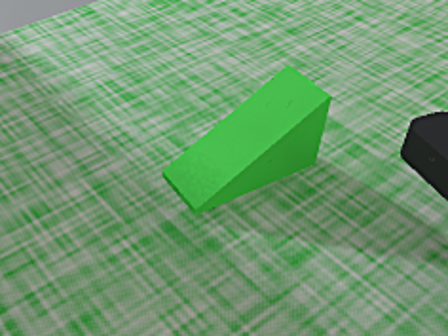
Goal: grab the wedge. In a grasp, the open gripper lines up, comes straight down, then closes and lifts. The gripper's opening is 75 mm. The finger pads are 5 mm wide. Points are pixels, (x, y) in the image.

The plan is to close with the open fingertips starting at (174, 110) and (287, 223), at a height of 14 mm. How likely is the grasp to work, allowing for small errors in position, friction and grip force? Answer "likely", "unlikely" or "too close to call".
too close to call
